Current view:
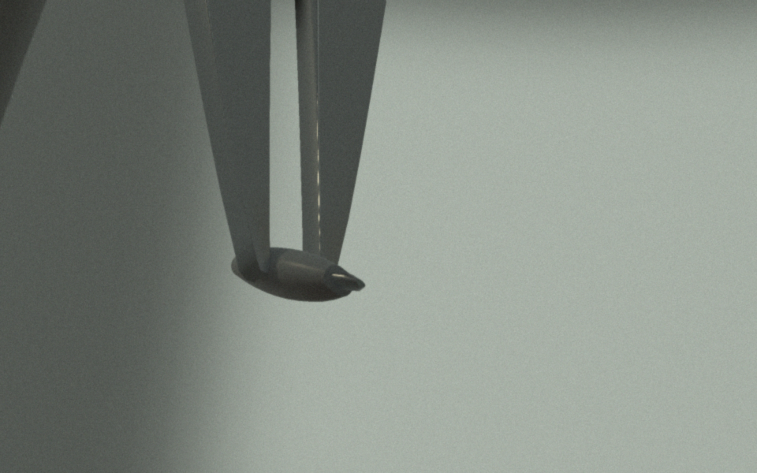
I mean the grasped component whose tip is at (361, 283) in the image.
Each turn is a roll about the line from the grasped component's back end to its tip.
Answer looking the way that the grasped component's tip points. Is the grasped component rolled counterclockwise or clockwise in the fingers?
Counterclockwise
